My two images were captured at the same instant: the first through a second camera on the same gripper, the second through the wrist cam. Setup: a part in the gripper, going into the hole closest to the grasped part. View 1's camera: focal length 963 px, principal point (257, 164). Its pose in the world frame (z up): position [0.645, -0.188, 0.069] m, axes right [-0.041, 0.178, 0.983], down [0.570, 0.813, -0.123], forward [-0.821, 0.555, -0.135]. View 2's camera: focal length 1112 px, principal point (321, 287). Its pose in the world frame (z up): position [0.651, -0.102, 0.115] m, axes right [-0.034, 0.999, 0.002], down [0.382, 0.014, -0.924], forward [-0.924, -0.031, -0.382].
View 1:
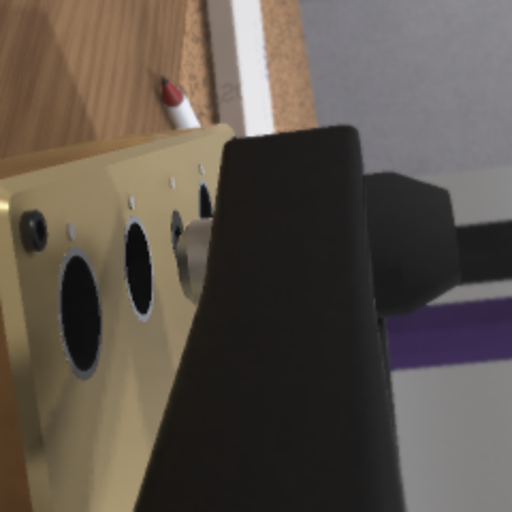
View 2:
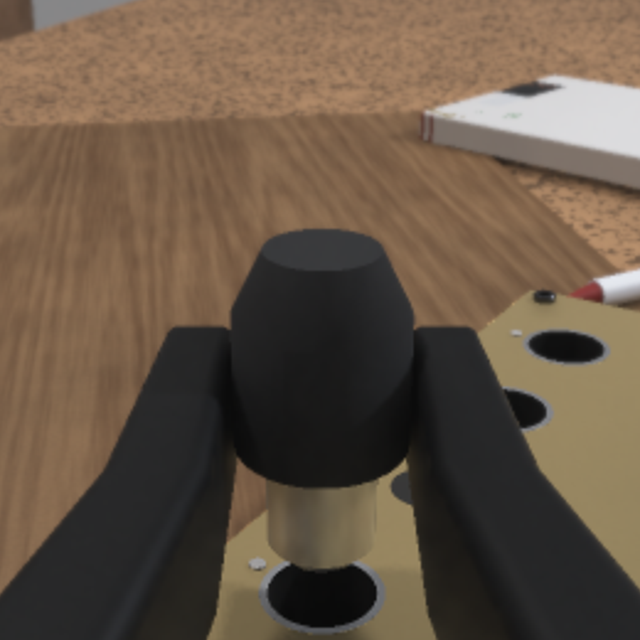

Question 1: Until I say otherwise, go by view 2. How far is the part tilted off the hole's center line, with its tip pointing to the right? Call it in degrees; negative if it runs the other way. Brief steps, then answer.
Tip at (321, 548)
30 mm back along its center line: (322, 306)
If it were straight, that would be at (321, 306)
The difference has a component of 0.5 px to the right
At about 9.69 px/mm, that's 0.5 / 9.69 = 0.1 mm
Its rear end leans asin(0.1 / 30) = 0° that way
Answer: 0
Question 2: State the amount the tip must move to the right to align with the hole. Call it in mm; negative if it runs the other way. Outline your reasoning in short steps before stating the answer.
Tip at (321, 548), hole at (322, 591)
Gap along the axis ≈ 6.5 mm
Pushed straight in, it lands at (321, 595)
Its miss has a component of 0.9 px to the left
Scale that way ≈ 8.62 px/mm
Offset = 0.9 / 8.62 = 0.1 mm
Answer: 0.1
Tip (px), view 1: (184, 266)
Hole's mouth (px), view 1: (139, 268)
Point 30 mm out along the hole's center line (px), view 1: (356, 244)
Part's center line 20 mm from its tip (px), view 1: (330, 250)
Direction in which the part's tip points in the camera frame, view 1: [-0.98, 0.12, 0.13]
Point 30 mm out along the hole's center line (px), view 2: (322, 359)
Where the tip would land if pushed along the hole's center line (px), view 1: (138, 271)
